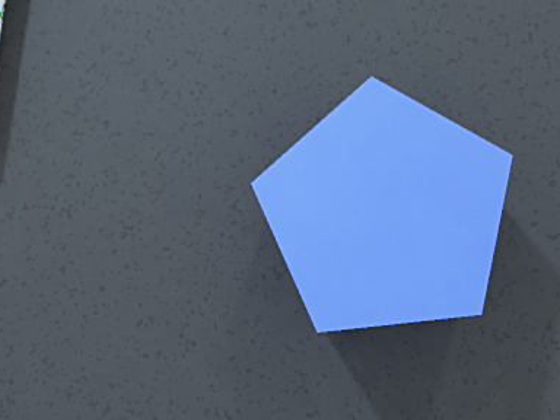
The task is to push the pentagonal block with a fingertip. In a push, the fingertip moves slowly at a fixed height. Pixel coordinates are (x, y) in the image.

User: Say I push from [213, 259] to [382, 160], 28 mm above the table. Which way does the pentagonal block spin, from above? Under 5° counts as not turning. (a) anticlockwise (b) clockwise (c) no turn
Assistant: b
